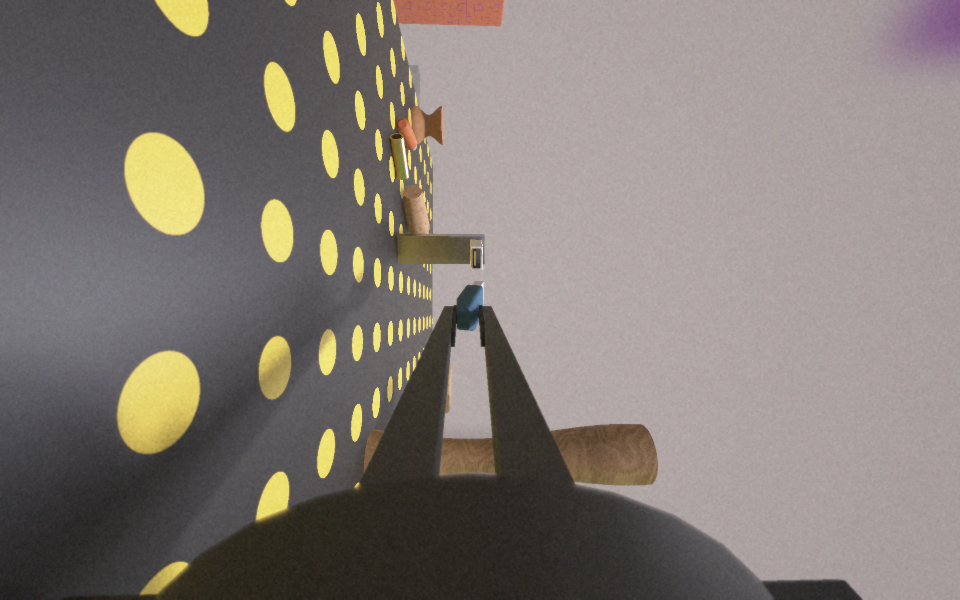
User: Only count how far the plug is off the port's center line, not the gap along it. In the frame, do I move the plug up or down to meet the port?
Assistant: up
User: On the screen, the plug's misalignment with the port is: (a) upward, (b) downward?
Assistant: (b) downward
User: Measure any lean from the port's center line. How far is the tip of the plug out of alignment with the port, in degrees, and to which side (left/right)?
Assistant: 12 degrees, right
